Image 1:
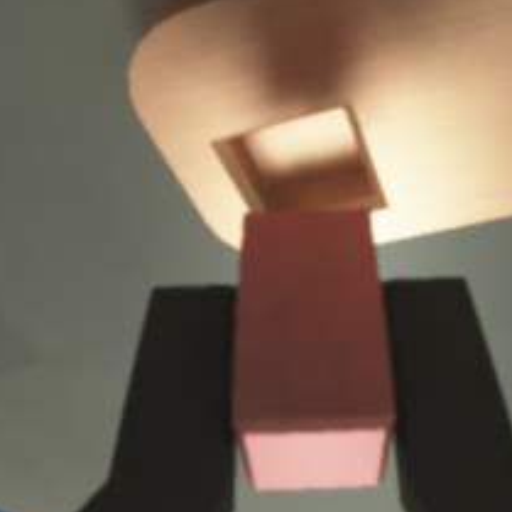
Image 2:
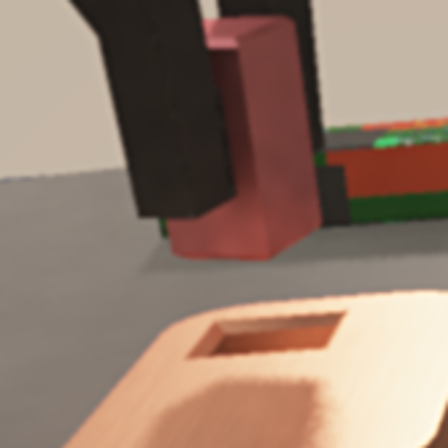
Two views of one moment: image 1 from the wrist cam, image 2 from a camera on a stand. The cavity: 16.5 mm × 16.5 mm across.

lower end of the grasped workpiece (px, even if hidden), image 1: [307, 248]
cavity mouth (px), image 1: [303, 176]
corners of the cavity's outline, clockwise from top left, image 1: [225, 147], [343, 116], [376, 203], [270, 227]
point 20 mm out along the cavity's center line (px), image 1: [298, 289]
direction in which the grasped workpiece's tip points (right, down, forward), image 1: [-0.06, -0.78, 0.63]
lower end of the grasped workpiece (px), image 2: [248, 245]
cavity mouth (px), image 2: [268, 334]
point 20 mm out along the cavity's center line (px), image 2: [248, 192]
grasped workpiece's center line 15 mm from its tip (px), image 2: [232, 136]
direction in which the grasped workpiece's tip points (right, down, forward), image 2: [0.11, 0.90, 0.42]
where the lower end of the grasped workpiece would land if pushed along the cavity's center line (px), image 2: [261, 336]
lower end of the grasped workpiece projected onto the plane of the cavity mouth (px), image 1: [310, 179]
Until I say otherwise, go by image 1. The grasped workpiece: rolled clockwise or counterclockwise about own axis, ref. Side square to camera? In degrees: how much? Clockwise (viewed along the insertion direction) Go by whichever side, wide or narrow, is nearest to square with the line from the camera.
0 deg
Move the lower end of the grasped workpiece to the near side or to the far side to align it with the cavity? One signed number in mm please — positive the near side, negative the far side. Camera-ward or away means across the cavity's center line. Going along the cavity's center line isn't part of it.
+0.5
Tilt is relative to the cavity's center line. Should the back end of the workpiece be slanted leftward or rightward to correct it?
It should be slanted leftward.
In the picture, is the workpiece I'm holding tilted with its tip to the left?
Yes
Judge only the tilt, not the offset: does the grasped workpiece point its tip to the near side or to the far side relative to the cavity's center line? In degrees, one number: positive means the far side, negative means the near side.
+1
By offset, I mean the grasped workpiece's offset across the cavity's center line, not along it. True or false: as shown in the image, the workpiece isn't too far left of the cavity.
True
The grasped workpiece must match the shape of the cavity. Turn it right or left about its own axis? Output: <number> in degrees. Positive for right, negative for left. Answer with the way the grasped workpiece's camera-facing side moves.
-18
